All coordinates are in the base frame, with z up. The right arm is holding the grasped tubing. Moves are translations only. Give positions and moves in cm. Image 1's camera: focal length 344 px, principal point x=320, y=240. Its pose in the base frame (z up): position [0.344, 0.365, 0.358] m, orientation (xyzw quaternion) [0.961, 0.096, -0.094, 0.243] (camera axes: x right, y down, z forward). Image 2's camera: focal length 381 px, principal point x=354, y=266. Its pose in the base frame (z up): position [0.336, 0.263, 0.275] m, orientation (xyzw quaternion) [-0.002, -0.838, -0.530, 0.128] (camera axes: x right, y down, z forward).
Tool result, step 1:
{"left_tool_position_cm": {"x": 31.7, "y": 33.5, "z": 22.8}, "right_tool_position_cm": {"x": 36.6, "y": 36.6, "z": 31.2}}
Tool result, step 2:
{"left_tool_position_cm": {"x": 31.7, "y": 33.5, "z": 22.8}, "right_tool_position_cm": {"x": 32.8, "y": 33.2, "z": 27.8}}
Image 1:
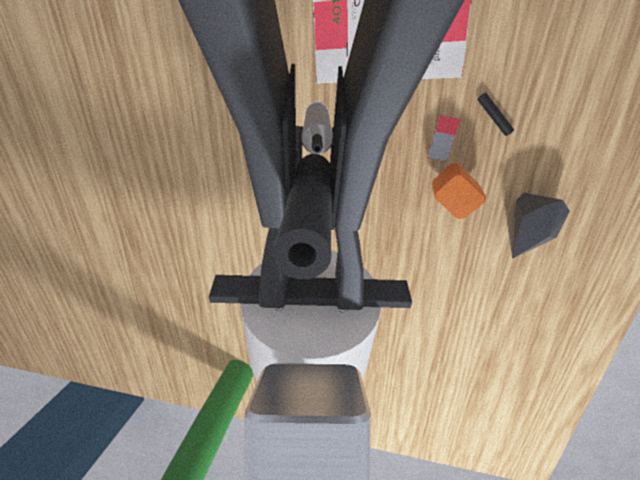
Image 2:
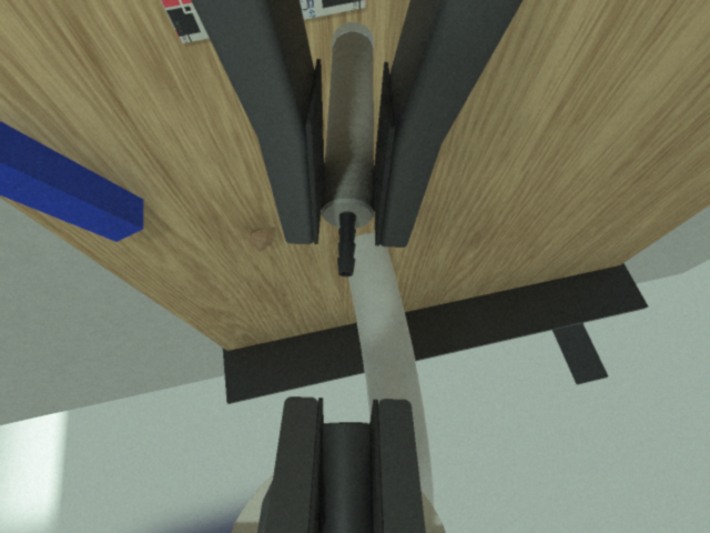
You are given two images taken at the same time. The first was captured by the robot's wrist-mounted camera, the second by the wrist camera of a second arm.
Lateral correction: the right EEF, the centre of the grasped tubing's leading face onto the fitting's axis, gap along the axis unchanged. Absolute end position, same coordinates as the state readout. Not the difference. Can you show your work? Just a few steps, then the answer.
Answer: Now at {"x": 32.8, "y": 33.2, "z": 27.8}
Move by {"x": 0.1, "y": -0.1, "z": 0.0}
x: 32.8 + 0.1 = 32.9
y: 33.2 - 0.1 = 33.1
z: 27.8 + 0.0 = 27.8
=> {"x": 32.9, "y": 33.1, "z": 27.8}
